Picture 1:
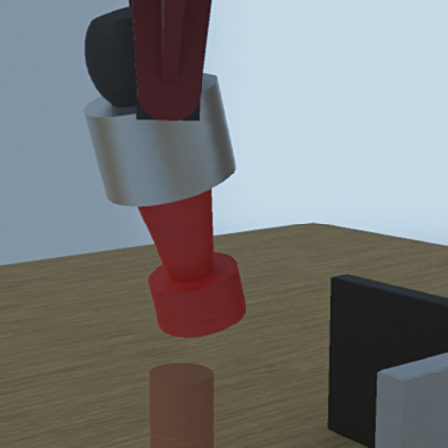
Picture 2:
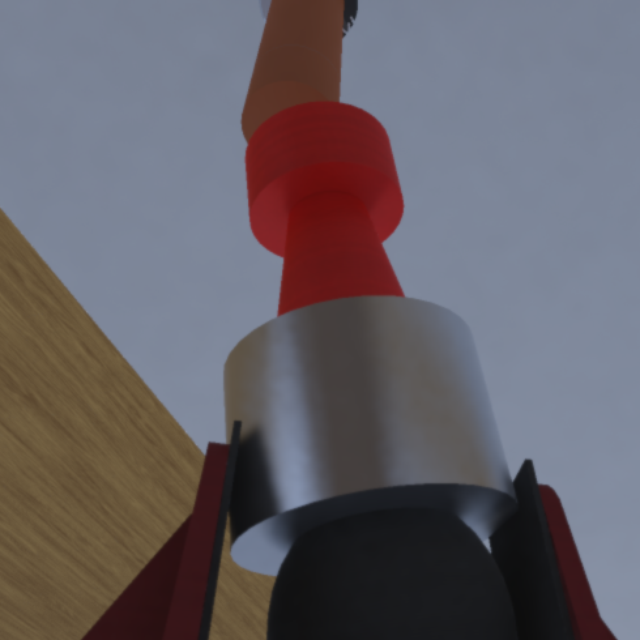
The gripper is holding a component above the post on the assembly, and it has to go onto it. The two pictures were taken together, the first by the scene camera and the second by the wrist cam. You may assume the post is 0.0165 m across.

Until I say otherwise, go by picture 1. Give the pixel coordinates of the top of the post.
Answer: (181, 372)
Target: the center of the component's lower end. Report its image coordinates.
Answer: (202, 315)
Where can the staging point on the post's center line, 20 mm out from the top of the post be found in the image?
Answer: (180, 295)
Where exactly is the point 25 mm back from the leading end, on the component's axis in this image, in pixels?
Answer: (180, 222)
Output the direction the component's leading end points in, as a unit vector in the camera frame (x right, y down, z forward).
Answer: [0.25, 0.91, 0.33]
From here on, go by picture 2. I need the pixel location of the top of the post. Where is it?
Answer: (289, 126)
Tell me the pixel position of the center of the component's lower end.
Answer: (318, 156)
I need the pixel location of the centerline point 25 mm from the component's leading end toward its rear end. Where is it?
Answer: (339, 292)
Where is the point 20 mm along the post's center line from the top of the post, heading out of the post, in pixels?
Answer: (280, 191)
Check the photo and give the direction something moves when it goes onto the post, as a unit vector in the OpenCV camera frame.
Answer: [-0.01, -0.64, 0.77]
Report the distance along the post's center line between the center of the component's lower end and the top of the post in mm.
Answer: 16.1 mm
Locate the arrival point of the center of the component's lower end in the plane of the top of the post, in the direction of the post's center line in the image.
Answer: (322, 106)
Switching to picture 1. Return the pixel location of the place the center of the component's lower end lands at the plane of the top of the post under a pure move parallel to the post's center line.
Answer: (202, 378)
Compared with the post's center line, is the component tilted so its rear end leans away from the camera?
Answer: no
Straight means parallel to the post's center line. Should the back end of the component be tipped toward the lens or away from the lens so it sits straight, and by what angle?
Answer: Away from the lens, 12°
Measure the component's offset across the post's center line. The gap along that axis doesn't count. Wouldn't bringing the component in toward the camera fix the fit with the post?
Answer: No
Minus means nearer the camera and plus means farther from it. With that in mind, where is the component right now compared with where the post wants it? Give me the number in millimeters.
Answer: -4.4 mm
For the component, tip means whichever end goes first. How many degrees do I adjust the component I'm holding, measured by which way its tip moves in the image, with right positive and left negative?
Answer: -12°
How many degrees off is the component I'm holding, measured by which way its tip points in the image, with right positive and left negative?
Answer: 12°
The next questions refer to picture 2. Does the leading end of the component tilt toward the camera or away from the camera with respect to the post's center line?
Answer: toward
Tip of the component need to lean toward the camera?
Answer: No
